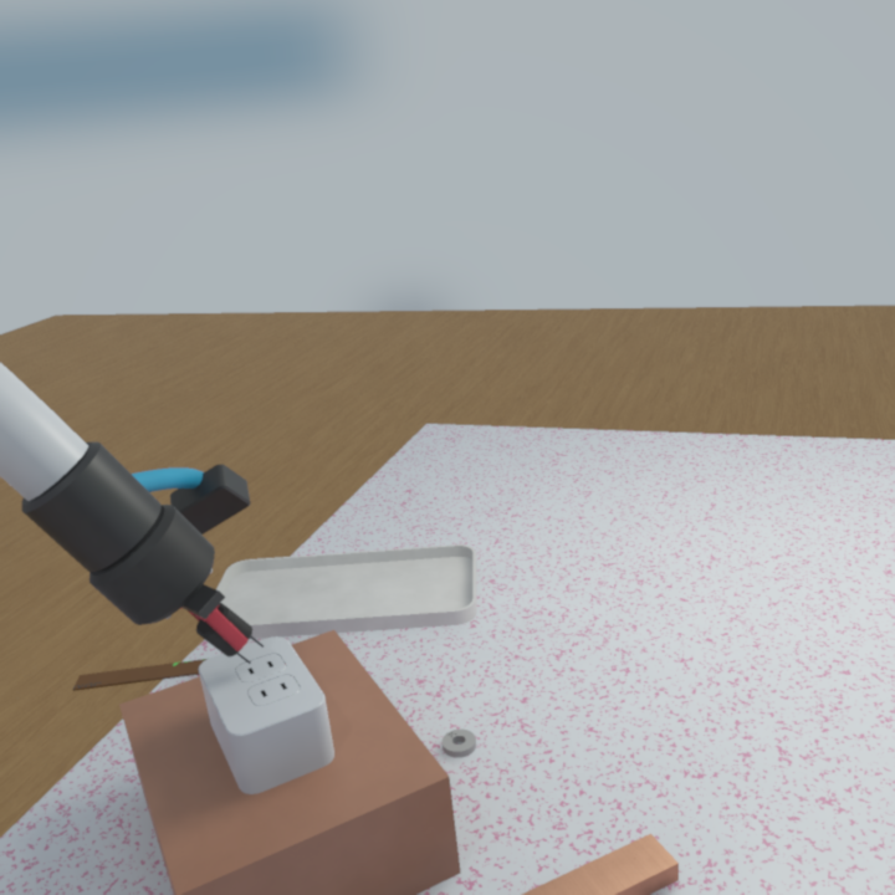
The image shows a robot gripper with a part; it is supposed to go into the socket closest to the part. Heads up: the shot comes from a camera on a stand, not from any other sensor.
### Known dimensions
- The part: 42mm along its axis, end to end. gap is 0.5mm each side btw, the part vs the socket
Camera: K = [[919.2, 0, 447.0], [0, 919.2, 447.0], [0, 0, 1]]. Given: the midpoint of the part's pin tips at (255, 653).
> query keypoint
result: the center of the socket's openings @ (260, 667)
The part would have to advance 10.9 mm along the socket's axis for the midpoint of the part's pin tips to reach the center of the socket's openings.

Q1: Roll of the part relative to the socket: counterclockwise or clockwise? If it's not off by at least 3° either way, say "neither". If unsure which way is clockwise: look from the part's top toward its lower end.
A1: Counterclockwise
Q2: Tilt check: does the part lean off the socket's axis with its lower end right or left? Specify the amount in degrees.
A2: 32° right
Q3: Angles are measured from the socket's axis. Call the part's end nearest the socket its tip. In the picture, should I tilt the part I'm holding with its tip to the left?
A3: Yes
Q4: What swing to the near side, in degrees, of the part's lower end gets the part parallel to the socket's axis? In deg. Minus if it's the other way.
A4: 9
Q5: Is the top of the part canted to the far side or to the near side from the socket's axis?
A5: Near side
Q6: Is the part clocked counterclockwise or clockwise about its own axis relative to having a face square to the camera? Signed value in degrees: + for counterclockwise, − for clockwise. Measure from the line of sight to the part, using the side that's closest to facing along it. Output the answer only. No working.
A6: 0
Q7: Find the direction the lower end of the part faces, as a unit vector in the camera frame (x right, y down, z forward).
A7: [0.54, 0.64, 0.55]
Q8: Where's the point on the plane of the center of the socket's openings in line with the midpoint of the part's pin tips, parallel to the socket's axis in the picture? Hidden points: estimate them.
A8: (258, 668)
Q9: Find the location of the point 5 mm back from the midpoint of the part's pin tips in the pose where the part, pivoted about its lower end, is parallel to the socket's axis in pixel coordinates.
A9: (253, 647)
